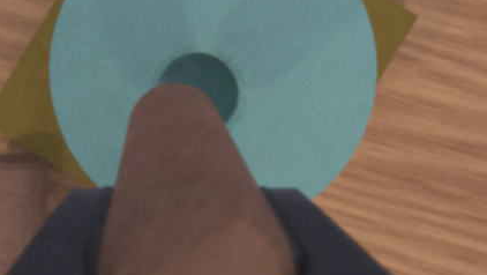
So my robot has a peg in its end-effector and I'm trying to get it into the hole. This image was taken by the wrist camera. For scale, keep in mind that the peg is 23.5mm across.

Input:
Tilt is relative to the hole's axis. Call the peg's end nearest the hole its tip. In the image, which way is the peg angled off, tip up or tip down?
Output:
Tip up

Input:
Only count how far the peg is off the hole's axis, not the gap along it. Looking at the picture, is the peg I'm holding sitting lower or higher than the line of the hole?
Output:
lower

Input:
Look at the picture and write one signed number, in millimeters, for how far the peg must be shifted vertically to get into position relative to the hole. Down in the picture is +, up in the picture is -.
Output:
-7.0 mm

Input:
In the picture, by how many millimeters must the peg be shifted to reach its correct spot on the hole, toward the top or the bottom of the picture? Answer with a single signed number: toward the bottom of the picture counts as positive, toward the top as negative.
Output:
-7.0 mm

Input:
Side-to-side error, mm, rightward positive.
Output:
-8.3 mm
